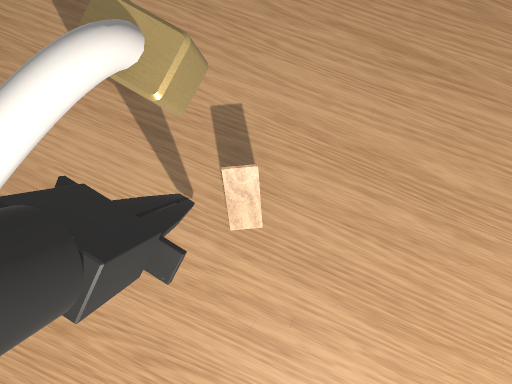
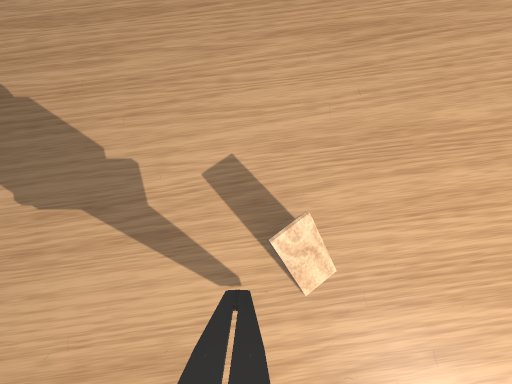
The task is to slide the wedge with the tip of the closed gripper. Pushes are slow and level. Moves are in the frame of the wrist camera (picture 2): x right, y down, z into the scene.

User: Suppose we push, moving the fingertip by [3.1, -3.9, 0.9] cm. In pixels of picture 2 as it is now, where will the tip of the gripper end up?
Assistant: [276, 239]

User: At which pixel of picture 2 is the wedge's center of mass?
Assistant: [297, 248]

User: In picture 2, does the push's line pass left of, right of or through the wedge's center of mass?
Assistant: Left of it

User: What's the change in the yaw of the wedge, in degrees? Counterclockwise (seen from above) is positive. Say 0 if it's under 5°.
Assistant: -15
